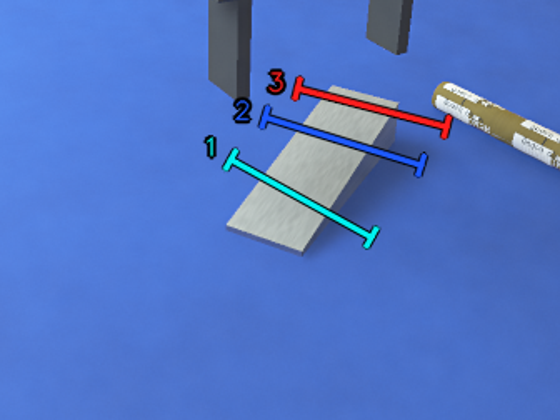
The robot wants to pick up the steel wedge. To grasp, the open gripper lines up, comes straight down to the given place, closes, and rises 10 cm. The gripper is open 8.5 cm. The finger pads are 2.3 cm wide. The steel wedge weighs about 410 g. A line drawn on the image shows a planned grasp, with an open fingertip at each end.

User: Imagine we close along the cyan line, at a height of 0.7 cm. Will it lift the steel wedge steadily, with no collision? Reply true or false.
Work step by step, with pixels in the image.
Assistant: Open fingertips: [230, 159] and [371, 237]
Way in: clear.
The fingers overlap it by 0.4 cm from their tips.
They meet a corner or a slope.
That's too steep for friction to hold.
Answer: false
